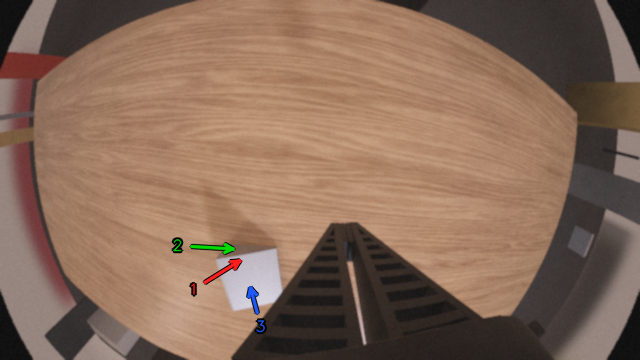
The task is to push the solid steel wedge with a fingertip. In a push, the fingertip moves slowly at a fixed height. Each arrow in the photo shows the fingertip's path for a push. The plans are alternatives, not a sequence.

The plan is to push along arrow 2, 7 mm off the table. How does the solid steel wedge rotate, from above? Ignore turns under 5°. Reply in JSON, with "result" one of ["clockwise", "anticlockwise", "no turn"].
{"result": "clockwise"}

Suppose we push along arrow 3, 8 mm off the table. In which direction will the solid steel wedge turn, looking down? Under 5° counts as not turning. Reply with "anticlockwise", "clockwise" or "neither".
neither
